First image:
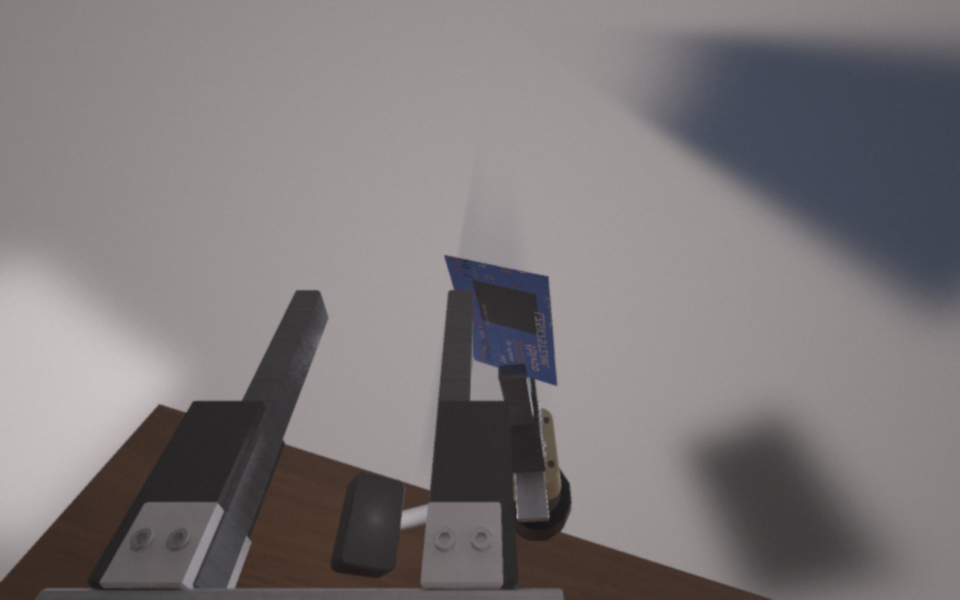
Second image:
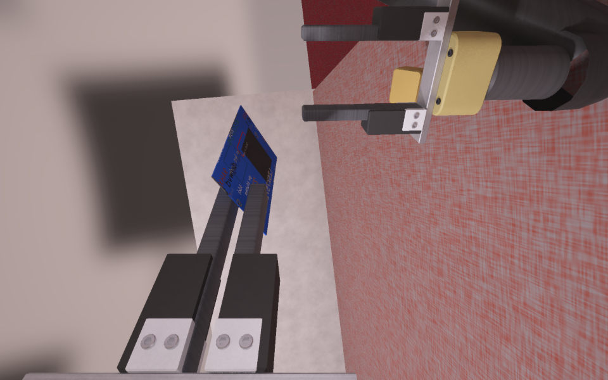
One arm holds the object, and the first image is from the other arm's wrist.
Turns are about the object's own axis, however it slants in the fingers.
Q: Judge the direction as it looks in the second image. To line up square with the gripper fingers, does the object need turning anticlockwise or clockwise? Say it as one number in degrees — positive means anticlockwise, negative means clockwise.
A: -26
